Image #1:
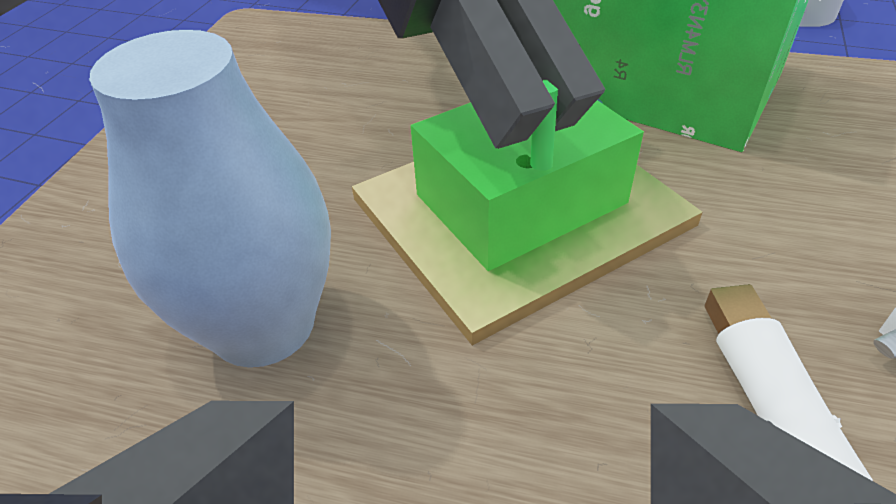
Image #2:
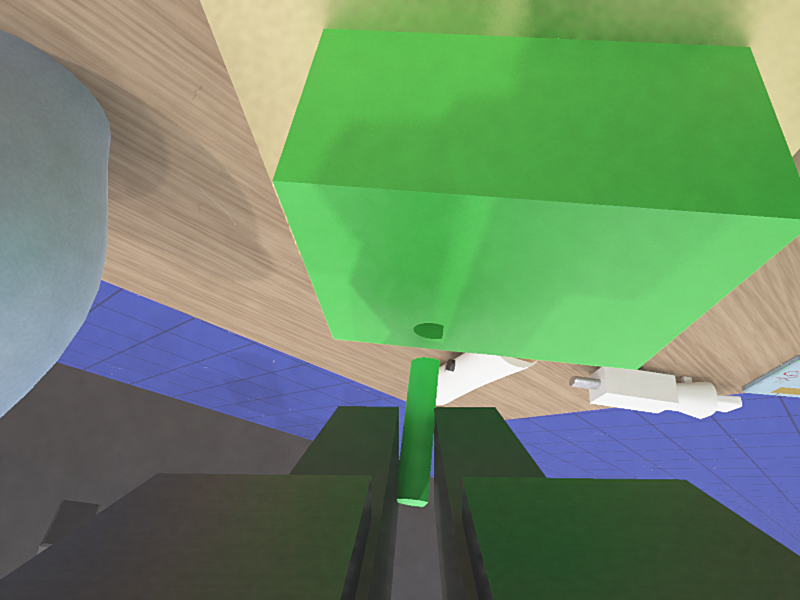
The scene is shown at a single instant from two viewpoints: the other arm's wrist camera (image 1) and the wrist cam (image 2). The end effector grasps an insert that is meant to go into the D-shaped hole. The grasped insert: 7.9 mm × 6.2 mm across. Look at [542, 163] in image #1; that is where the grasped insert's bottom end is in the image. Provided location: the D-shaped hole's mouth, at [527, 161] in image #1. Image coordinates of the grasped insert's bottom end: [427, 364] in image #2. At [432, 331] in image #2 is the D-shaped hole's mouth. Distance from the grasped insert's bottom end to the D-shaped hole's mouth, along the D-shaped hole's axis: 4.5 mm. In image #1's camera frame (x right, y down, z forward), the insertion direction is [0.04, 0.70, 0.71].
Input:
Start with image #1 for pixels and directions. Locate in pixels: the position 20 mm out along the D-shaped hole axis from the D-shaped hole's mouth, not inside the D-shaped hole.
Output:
[530, 114]
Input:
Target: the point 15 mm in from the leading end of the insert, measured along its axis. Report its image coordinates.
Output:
[544, 126]
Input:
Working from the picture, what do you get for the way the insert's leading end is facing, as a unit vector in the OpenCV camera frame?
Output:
[0.06, 0.73, 0.68]
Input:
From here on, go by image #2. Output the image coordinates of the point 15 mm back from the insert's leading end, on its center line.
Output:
[421, 429]
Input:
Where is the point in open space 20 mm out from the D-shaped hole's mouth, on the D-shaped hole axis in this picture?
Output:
[423, 422]
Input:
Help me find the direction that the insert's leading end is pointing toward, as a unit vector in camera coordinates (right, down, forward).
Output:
[0.12, -0.85, 0.51]
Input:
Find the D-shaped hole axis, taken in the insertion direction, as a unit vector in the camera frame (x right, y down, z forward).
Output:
[0.12, -0.87, 0.47]
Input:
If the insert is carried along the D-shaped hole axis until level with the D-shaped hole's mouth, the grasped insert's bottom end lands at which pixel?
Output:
[429, 346]
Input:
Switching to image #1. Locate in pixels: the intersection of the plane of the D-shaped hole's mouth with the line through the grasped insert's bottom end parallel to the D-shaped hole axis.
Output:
[541, 174]
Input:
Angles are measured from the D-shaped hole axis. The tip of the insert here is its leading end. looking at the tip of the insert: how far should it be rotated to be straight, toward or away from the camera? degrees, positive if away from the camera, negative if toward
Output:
+2°
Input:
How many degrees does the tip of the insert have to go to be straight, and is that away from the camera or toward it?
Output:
2°, away from the camera
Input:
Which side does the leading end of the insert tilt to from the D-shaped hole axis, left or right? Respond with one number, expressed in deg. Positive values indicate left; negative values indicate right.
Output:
-2
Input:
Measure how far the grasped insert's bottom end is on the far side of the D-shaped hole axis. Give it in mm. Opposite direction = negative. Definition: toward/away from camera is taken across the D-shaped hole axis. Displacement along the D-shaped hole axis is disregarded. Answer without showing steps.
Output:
-6.9
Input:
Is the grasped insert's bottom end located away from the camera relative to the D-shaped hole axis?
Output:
No
